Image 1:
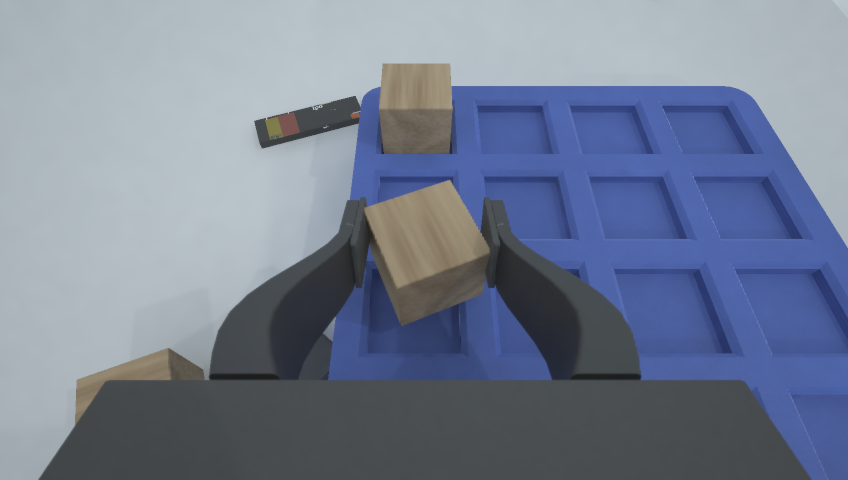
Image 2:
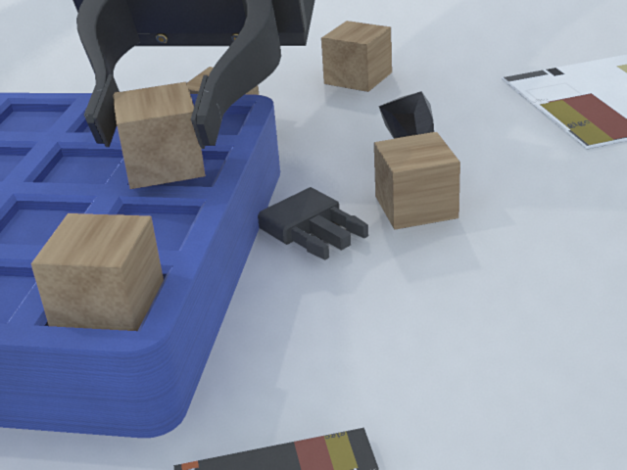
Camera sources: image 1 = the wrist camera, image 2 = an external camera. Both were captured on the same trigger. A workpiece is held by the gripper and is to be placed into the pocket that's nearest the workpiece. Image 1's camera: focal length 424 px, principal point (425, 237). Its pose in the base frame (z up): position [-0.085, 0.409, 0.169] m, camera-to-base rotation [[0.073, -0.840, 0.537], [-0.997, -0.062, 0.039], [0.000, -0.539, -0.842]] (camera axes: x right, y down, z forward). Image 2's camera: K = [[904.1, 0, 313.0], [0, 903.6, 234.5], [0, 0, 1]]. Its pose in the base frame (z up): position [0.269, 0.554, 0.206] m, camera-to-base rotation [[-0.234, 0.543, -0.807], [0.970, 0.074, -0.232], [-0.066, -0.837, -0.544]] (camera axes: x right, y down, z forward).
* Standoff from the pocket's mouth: 4.4 mm
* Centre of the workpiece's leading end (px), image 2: (164, 166)
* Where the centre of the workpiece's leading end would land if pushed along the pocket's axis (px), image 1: (425, 280)

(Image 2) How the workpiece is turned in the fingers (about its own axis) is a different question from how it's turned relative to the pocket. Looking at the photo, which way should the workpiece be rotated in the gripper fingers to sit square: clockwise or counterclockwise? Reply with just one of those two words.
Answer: clockwise
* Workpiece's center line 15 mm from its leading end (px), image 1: (425, 251)

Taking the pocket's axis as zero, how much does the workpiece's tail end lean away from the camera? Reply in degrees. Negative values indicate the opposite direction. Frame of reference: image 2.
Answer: 0

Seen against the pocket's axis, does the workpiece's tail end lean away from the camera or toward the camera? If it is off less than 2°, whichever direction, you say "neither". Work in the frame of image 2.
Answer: neither
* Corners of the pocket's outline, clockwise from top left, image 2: (157, 145), (228, 146), (209, 184), (133, 182)

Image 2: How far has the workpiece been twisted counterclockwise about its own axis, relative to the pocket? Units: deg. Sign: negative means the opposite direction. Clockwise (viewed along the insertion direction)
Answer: 23
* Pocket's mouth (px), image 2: (182, 164)
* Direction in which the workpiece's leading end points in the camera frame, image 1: [0.00, 0.54, 0.84]

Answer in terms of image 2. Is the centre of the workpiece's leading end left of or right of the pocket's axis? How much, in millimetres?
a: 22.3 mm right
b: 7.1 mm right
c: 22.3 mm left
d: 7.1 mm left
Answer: d

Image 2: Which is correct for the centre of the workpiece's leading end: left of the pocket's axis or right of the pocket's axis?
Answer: Left
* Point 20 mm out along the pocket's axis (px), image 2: (174, 119)
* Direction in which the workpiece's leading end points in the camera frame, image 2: [0.07, 0.84, 0.54]
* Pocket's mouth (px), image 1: (414, 306)
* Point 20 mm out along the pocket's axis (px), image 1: (412, 279)

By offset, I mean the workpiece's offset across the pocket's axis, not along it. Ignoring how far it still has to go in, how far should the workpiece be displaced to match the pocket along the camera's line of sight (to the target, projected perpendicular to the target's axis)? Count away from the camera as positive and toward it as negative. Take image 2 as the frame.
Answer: +7.8 mm
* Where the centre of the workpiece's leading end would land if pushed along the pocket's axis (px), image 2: (166, 175)
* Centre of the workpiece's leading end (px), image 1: (425, 274)

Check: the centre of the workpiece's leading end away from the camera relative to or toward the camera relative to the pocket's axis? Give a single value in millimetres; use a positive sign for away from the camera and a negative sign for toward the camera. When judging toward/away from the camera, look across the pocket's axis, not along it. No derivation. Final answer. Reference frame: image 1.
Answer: 9.7

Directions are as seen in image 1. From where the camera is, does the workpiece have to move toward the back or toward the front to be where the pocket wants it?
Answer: front

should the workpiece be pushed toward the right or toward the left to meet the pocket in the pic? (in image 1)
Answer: toward the left

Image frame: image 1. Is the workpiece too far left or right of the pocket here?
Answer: right
